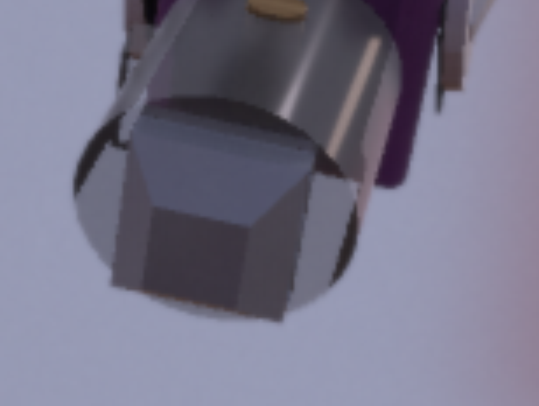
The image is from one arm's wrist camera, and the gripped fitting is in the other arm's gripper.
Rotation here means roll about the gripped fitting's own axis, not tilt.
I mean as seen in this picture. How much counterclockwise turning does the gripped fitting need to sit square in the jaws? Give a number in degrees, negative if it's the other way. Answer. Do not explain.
7.5
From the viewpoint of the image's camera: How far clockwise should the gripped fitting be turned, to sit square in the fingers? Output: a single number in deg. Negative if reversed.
-7.5
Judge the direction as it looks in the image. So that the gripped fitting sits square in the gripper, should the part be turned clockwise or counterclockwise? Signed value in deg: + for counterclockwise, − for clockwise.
7.5
